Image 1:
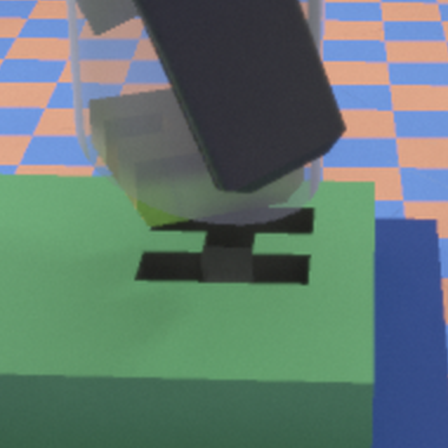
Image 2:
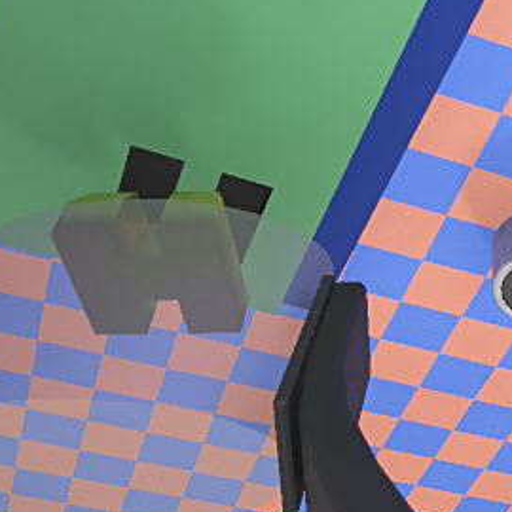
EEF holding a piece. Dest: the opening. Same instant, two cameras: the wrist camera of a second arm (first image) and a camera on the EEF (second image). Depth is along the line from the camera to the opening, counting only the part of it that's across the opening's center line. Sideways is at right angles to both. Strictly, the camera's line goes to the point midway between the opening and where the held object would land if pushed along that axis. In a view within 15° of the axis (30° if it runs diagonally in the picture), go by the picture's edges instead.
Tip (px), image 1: (195, 185)
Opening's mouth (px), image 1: (229, 242)
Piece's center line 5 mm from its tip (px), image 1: (194, 148)
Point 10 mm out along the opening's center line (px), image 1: (227, 170)
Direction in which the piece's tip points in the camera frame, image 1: [-0.01, 0.91, 0.41]
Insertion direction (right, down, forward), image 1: [-0.01, 0.91, 0.41]
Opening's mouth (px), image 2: (187, 213)
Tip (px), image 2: (169, 235)
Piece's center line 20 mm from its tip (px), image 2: (124, 354)
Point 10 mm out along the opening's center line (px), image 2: (168, 263)
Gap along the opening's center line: 8.3 mm
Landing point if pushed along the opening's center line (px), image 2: (185, 194)
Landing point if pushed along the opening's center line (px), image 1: (197, 246)
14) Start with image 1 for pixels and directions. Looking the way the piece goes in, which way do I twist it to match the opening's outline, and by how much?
Clockwise, 25°
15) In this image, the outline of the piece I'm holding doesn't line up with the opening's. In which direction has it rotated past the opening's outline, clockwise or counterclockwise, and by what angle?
Counterclockwise, 25°.
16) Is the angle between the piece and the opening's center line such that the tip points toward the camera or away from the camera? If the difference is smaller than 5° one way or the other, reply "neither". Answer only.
neither
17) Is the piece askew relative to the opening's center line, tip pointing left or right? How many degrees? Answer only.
0°
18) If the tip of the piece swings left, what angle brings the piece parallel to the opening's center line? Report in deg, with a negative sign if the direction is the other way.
0
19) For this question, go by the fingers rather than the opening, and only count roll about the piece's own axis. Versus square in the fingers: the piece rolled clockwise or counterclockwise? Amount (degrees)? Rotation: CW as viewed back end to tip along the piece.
0°
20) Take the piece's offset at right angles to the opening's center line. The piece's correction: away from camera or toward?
Away from the camera.
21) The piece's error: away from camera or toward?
Toward the camera.
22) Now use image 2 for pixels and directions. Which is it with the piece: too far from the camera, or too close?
Too close to the camera, 3.9 mm.
